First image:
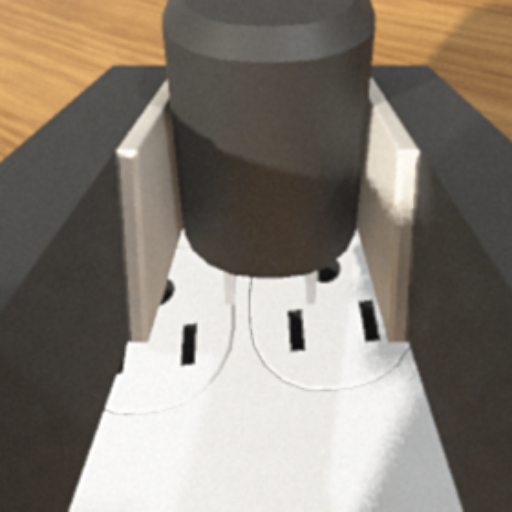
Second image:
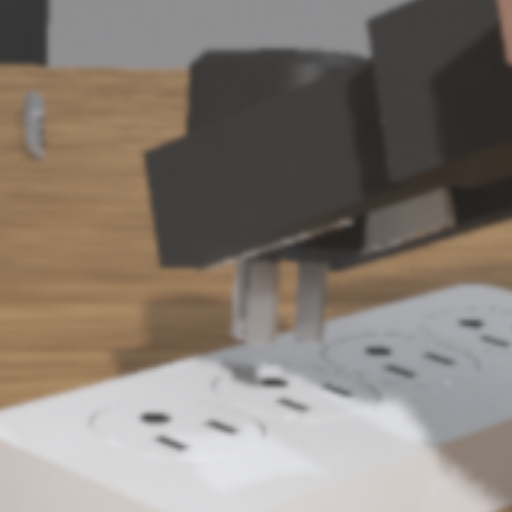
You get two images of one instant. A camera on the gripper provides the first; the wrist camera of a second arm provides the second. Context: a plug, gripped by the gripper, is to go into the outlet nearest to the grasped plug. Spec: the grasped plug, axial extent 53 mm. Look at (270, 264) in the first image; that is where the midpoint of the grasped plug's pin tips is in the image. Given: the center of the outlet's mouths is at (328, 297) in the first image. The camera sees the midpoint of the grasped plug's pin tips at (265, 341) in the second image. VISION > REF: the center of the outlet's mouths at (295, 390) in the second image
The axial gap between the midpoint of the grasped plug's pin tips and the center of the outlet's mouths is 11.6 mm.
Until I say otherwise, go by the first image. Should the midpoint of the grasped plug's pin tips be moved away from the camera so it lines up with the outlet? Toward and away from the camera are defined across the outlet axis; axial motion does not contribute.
No
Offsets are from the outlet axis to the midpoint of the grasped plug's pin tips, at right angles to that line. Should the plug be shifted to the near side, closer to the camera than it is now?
Yes
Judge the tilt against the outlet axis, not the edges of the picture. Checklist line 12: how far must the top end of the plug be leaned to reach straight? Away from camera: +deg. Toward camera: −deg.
-7°
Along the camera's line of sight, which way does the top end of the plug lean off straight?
Away from the camera
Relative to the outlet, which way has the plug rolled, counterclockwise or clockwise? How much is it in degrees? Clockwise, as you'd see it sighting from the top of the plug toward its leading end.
Clockwise, 2 deg
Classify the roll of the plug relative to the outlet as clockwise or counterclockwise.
Clockwise
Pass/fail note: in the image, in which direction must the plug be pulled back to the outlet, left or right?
Right
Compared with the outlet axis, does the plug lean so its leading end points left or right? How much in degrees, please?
Left, 11 deg
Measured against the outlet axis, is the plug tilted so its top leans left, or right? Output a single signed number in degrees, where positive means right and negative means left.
11
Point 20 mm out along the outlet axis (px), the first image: (315, 232)
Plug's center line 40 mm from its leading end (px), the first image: (269, 58)
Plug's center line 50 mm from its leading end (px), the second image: (281, 68)
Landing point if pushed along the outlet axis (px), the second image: (261, 398)
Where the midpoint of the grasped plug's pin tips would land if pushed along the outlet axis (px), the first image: (281, 299)
